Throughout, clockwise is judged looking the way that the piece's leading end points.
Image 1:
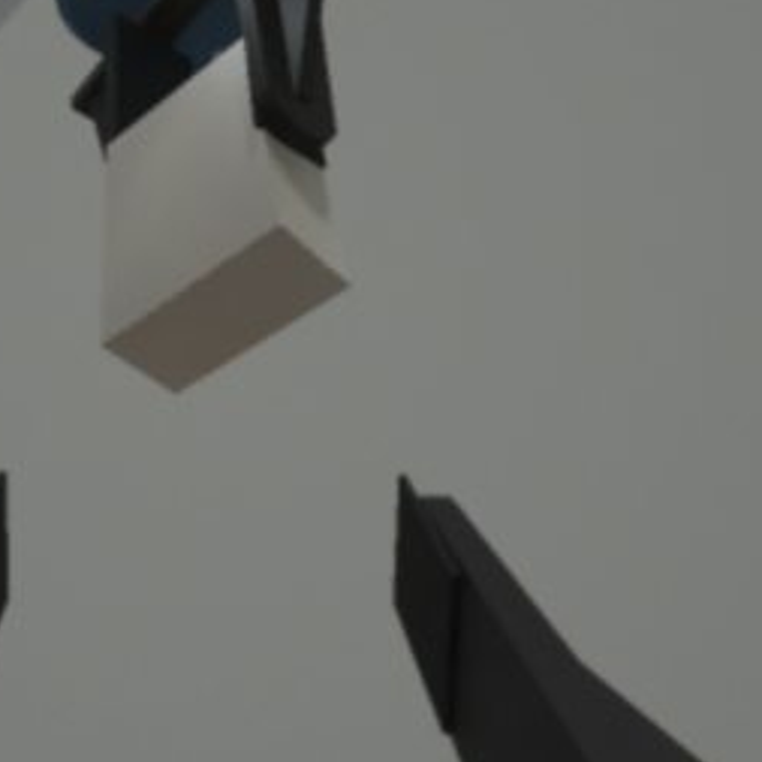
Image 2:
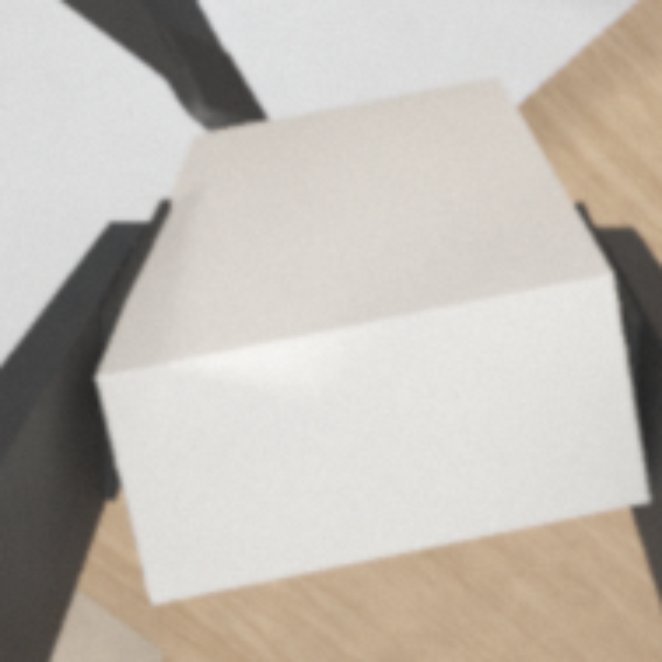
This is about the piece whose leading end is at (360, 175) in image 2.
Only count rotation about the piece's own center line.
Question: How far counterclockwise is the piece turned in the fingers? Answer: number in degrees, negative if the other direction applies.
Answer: 11.4
